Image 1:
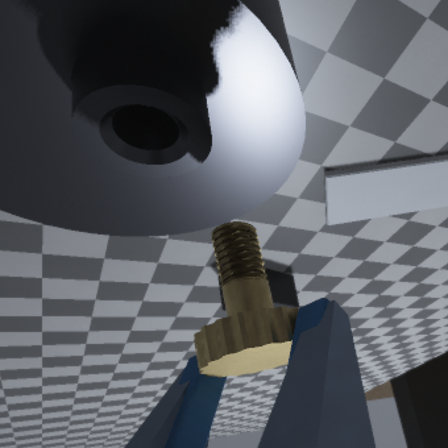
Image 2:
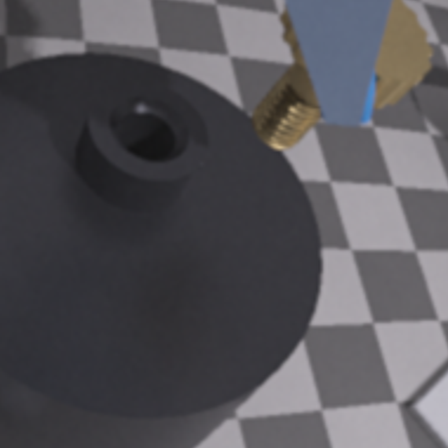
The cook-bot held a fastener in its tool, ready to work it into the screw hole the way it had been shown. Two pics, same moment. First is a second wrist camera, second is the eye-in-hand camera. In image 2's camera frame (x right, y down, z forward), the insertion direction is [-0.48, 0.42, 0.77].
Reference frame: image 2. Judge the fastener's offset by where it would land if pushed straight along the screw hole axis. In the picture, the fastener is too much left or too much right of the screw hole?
Too much right
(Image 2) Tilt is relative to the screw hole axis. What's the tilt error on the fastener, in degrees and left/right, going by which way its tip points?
4.7° left
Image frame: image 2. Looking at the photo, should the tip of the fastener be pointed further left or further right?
It should be pointed further right.
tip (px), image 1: (233, 232)
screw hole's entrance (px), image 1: (147, 137)
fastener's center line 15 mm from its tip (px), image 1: (247, 293)
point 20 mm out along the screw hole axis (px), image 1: (155, 224)
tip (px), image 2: (274, 127)
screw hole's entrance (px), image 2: (149, 128)
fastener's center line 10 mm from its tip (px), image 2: (303, 94)
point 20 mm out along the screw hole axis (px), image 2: (186, 56)
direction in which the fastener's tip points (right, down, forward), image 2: [-0.55, 0.38, 0.74]
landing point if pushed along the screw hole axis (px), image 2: (245, 170)
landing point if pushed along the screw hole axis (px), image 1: (226, 183)
